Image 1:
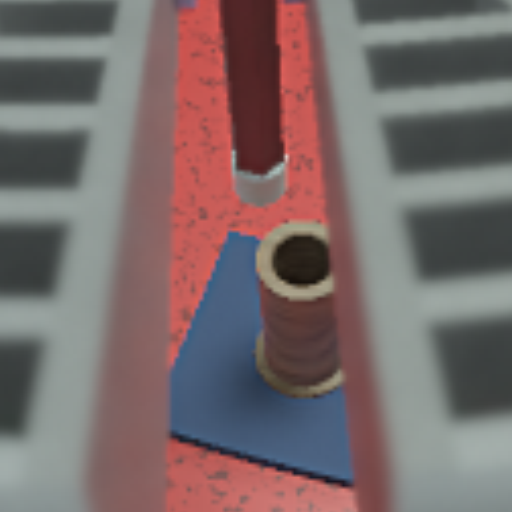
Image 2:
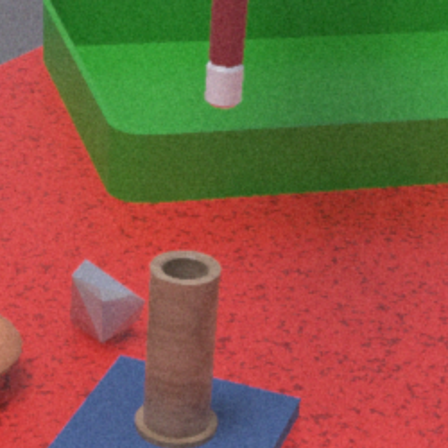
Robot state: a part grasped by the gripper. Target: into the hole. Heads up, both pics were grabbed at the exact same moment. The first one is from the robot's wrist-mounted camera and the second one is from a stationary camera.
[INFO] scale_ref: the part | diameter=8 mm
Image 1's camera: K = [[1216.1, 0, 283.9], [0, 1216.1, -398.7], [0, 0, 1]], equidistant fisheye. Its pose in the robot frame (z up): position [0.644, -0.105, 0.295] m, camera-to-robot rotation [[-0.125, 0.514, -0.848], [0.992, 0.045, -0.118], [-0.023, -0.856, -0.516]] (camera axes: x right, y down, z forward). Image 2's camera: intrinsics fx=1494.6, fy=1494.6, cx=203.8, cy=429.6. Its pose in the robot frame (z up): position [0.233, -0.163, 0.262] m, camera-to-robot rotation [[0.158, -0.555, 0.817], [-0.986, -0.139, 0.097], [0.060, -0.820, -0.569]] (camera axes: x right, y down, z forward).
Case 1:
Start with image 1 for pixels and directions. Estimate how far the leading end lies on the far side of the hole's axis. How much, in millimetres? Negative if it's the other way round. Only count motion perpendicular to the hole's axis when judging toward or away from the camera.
-7

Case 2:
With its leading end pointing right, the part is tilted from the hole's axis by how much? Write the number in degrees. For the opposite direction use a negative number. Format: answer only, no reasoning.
0
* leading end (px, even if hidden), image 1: [260, 188]
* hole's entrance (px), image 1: [302, 259]
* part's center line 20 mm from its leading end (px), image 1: [255, 115]
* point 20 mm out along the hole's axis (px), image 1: [301, 204]
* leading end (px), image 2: [222, 102]
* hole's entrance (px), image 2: [185, 267]
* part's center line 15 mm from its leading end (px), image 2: [227, 37]
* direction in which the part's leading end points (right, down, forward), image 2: [-0.06, 0.82, 0.57]
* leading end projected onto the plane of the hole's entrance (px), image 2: [212, 253]
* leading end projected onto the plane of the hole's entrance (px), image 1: [268, 295]
